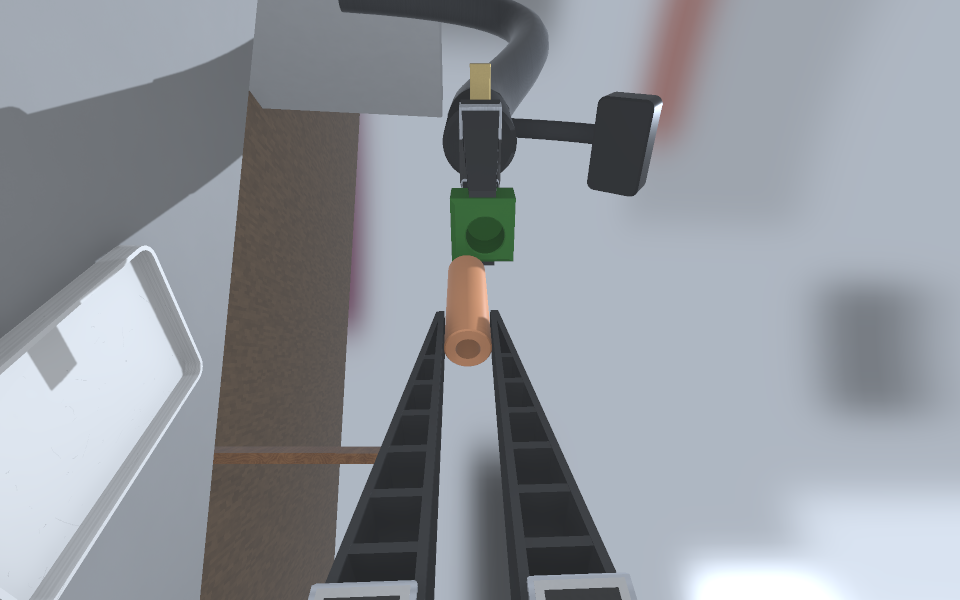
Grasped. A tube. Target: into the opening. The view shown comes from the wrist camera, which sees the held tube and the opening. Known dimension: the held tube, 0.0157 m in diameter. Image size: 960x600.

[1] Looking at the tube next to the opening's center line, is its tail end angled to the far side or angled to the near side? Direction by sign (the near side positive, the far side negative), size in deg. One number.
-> -3.0
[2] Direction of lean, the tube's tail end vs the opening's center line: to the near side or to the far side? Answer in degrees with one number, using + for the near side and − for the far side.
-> -3.0
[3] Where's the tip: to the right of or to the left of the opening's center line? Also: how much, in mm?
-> Left, 7.8 mm
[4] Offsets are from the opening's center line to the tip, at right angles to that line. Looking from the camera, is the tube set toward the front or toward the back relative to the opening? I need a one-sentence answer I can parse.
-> It is set toward the back.
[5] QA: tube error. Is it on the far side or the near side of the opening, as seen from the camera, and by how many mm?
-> Far side, 14.7 mm
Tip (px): [466, 271]
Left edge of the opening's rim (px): [465, 236]
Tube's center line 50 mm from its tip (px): [468, 346]
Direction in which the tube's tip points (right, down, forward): [-0.03, -0.54, 0.84]
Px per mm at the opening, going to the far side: 2.3
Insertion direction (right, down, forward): [-0.01, -0.50, 0.87]
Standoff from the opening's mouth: 3.7 mm
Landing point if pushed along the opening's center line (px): [466, 268]
